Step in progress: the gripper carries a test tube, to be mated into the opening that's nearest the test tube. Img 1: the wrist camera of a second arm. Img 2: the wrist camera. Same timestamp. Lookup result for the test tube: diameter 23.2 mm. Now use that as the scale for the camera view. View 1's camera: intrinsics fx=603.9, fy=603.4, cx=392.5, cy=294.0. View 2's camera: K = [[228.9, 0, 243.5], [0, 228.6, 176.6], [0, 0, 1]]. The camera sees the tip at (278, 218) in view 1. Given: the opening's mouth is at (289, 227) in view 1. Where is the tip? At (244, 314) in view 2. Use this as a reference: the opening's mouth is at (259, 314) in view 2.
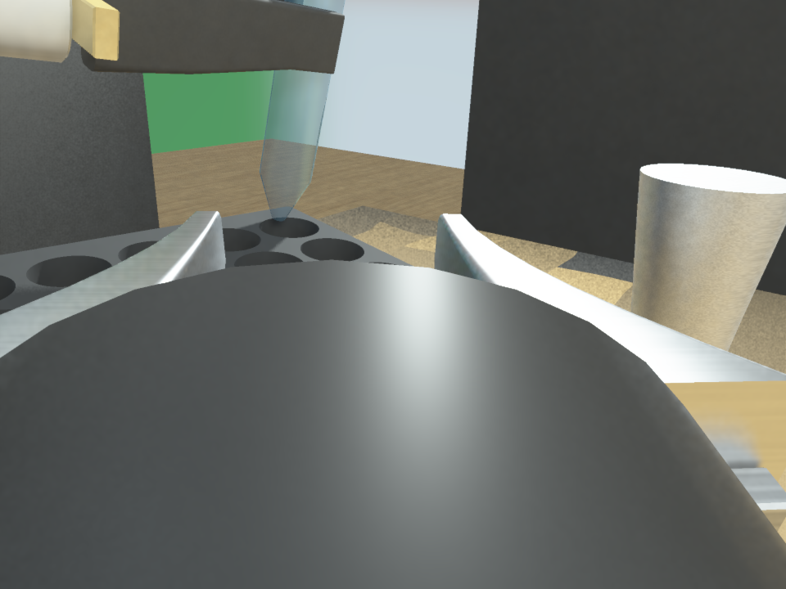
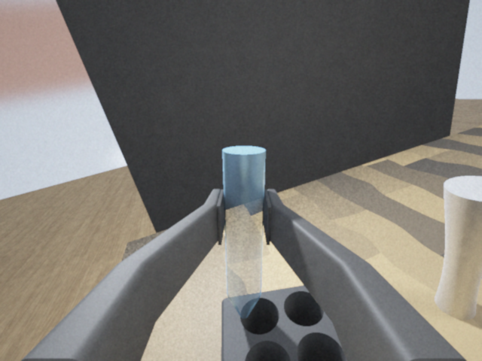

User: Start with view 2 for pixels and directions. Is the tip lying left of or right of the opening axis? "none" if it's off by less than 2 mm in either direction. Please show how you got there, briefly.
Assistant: Tip at (244, 314), opening at (259, 314)
Gap along the axis ≈ 0.6 mm
Pushed straight in, it lands at (244, 315)
Its miss has a component of 15.3 px left
Scale that way ≈ 1.44 px/mm
Offset = 15.3 / 1.44 = 10.6 mm
Final answer: left
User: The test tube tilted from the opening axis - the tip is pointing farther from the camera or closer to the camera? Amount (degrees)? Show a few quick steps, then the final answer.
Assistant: If it were straight, the test tube would be seen about 37° from end-on
It's seen about 41° from end-on
Its rear end leans 41 - 37 = 4° farther from the camera, so its tip points closer to the camera
Final answer: 4 degrees closer
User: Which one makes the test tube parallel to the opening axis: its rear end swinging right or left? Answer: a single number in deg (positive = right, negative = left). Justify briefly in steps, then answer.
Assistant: Tip at (244, 314)
50 mm back along its center line: (244, 253)
If it were straight, that would be at (234, 258)
The difference has a component of 10.3 px right
At about 1.61 px/mm, that's 10.3 / 1.61 = 6.4 mm
Its rear end leans asin(6.4 / 50) = 7° that way, so its tip points left
Final answer: -7
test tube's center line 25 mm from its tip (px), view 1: (286, 167)
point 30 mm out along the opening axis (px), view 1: (291, 161)
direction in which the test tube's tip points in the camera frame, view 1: [-0.24, 0.86, 0.46]
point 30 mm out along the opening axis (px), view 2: (255, 282)
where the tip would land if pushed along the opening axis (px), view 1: (278, 219)
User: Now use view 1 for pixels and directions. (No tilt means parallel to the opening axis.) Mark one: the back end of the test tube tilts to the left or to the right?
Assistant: right
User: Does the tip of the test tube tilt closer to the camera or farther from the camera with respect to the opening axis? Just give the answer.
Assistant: farther
